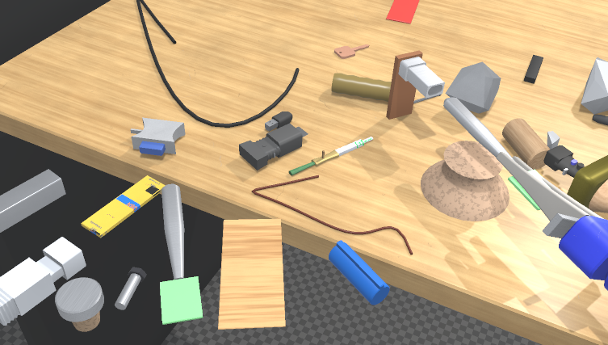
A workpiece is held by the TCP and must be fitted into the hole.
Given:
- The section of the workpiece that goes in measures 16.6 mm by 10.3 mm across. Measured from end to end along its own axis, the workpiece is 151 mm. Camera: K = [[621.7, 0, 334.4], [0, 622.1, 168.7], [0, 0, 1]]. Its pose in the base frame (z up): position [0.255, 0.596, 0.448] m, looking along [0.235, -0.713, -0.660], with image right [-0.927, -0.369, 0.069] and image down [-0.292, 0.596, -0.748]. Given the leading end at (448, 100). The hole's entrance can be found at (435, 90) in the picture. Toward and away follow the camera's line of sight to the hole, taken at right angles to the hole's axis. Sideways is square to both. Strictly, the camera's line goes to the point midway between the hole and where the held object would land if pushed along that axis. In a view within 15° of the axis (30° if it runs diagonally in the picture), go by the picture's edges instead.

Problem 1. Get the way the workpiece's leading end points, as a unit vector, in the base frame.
[0.76, -0.65, 0.05]
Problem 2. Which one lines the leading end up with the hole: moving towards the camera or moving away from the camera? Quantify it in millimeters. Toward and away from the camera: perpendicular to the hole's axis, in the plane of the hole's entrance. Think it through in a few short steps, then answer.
Leading end at (448, 100), hole at (435, 90)
Gap along the axis ≈ 19.2 mm
Pushed straight in, it lands at (437, 89)
Its miss has a component of 0.9 px away from the camera
Scale that way ≈ 0.63 px/mm
Offset = 0.9 / 0.63 = 1.4 mm
=> 1.4 mm towards
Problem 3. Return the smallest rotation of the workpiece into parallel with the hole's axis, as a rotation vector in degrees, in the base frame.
[2, 2, 0]
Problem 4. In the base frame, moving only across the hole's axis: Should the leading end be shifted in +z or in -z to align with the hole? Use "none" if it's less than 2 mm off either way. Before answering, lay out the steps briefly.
Move down in the image ≈ 1.4 mm, along [0.46, 0.53, -0.71]
Move away from the camera ≈ -1.5 mm, along [-0.47, -0.54, -0.70]
z: 1.4 × -0.71 + -1.5 × -0.7 = 0.1 mm
=> none
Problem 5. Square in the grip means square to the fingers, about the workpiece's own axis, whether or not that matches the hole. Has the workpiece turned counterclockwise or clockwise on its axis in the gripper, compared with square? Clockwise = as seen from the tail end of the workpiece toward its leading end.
counterclockwise
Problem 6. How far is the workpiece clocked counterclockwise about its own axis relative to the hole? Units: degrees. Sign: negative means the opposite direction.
-2
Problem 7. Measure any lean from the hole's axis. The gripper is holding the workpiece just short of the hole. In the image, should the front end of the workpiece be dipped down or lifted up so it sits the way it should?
down
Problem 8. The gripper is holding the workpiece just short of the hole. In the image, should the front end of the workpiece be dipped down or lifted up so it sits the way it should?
down
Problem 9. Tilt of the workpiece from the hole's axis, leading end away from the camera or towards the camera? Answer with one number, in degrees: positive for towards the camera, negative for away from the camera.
2
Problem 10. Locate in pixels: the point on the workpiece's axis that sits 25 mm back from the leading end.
(463, 115)
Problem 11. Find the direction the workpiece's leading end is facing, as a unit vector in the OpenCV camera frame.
[-0.46, -0.64, 0.61]
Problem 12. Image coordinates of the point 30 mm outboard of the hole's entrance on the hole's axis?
(452, 106)
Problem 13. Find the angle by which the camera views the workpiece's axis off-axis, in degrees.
54
